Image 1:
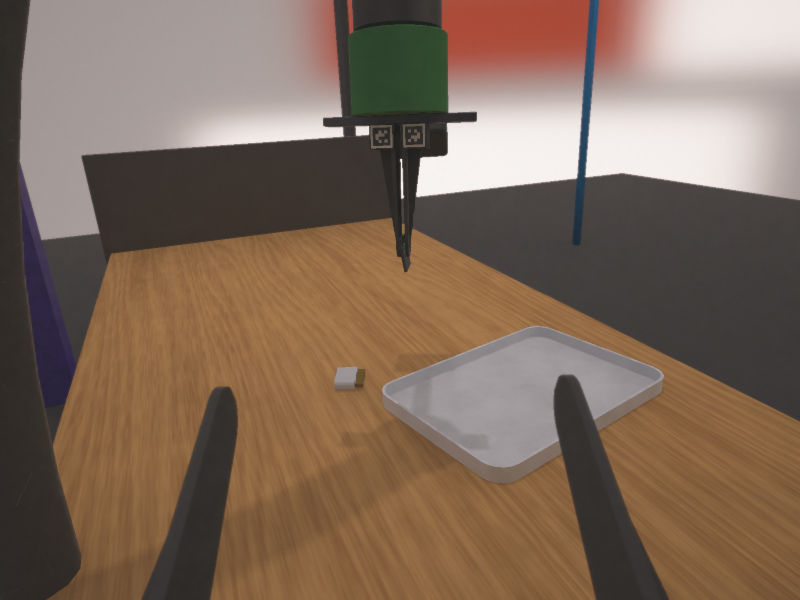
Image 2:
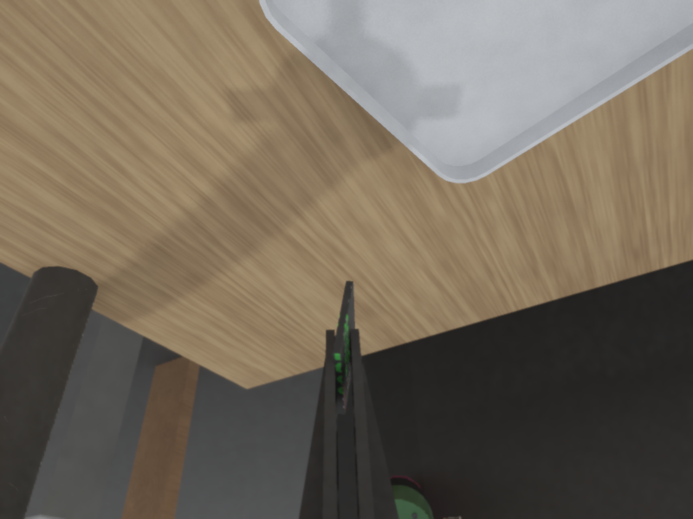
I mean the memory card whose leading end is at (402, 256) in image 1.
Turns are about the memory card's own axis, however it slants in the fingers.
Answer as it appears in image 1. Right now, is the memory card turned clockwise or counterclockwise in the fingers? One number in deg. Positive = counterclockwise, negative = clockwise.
10
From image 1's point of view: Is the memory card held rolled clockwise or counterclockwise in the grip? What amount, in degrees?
10° counterclockwise
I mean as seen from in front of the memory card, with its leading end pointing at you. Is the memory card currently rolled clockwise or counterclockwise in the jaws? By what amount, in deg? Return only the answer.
10° counterclockwise
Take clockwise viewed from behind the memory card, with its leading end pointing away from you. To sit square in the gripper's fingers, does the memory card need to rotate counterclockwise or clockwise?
Counterclockwise
